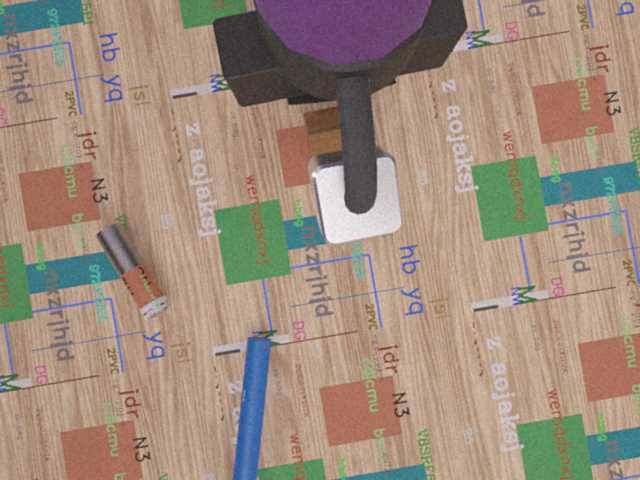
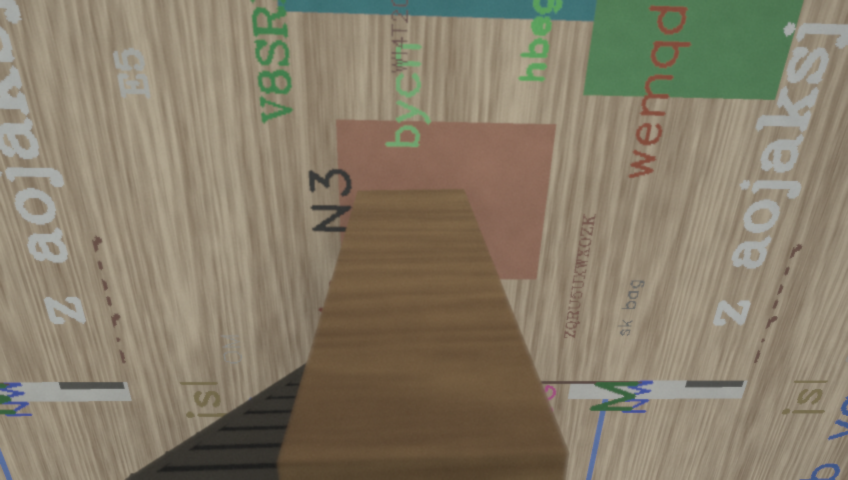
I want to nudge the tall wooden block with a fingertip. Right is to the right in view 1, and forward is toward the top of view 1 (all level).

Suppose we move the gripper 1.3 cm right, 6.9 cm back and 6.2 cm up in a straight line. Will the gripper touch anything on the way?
Yes
